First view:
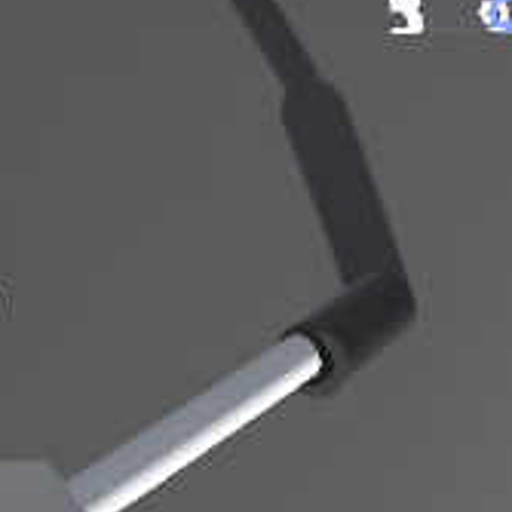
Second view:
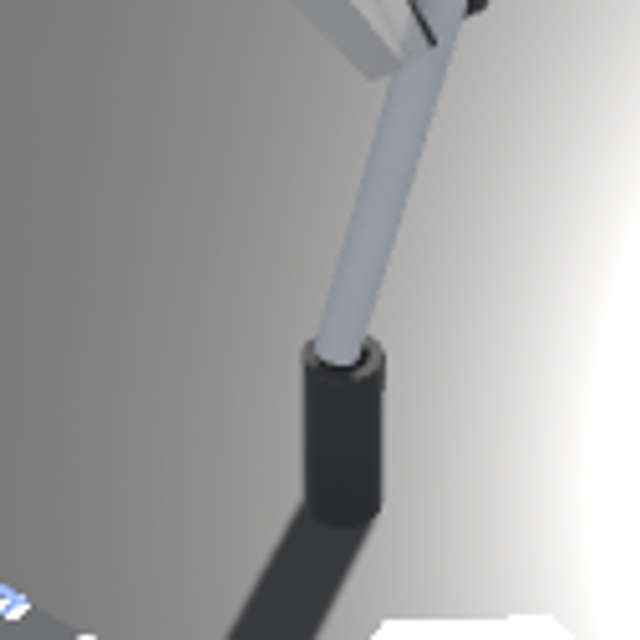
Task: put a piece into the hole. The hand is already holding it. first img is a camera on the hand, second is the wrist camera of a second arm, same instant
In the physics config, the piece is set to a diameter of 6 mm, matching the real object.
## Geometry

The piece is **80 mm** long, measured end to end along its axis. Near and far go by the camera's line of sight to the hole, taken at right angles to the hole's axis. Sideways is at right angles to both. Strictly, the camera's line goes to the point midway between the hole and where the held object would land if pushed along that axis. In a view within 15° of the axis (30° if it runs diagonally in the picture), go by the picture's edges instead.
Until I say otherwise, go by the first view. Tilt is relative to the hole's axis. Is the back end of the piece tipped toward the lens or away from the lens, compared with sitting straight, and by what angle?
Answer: Away from the lens, 13°

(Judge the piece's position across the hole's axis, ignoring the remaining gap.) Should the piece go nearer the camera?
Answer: No

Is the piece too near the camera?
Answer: Yes

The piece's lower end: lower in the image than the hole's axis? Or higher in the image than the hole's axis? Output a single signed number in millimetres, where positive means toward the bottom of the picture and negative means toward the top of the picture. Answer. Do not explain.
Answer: -1

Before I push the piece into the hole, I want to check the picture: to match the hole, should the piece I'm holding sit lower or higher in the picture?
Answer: lower
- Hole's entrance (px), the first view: x=310, y=362
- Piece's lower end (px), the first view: x=301, y=355
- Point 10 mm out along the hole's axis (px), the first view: x=276, y=387
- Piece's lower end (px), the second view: x=337, y=349
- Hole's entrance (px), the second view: x=343, y=354
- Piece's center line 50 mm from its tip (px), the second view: x=431, y=30
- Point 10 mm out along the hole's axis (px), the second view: x=343, y=293
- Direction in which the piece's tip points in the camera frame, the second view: [-0.25, 0.64, 0.73]
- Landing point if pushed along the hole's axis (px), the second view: x=337, y=361
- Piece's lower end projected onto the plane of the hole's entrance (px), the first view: x=308, y=350
